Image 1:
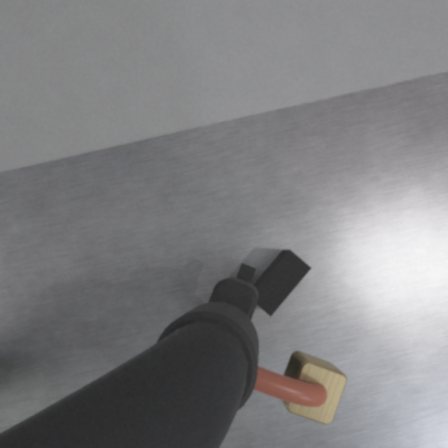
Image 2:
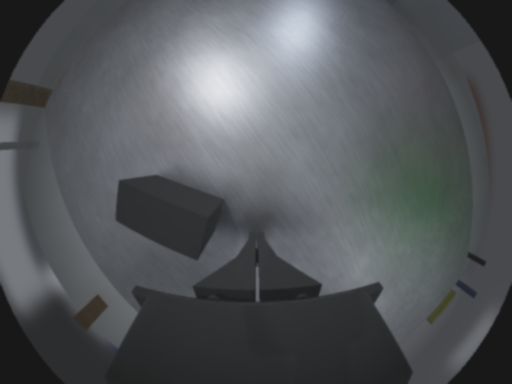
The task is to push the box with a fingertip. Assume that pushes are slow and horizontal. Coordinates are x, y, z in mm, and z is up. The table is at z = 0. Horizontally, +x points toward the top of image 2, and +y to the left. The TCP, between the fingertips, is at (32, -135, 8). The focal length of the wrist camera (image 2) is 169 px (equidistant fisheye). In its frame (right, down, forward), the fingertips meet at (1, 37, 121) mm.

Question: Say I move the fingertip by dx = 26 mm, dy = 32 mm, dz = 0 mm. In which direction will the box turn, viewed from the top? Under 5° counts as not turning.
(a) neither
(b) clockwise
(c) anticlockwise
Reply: c

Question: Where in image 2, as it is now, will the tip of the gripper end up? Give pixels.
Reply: (212, 207)

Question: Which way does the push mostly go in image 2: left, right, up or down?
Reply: left

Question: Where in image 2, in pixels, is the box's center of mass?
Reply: (171, 209)
